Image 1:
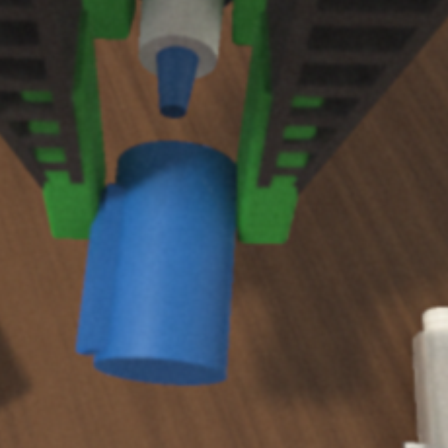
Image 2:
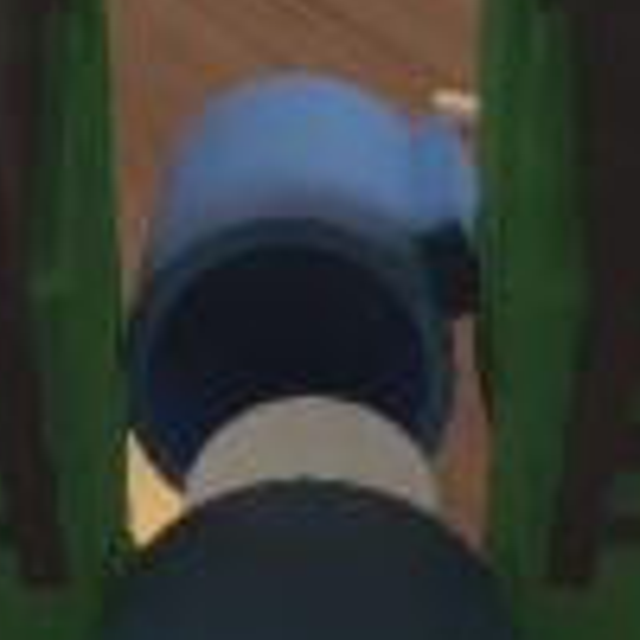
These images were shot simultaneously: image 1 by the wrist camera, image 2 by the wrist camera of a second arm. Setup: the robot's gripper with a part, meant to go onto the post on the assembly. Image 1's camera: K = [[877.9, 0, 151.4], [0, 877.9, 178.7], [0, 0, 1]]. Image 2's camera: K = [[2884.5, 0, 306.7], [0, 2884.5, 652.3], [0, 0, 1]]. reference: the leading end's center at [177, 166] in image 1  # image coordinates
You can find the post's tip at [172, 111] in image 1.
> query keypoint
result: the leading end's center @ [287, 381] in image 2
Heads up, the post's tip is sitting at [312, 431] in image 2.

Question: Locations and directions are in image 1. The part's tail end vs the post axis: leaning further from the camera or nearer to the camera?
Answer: Further
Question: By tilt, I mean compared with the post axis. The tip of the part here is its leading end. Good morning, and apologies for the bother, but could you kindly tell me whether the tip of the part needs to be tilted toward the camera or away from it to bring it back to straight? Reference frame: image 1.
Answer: Away
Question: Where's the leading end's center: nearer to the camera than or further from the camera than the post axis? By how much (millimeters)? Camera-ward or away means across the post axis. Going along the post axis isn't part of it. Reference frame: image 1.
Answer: 0.9 mm further
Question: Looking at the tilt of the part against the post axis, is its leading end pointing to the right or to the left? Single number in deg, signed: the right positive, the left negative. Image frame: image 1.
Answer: 0
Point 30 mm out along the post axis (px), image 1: [155, 300]
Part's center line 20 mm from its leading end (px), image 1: [166, 296]
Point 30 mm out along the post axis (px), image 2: [317, 224]
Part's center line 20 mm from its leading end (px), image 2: [295, 266]
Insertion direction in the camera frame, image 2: [-0.01, 0.48, -0.88]
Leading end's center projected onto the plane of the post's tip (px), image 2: [284, 449]
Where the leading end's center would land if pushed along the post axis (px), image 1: [182, 115]
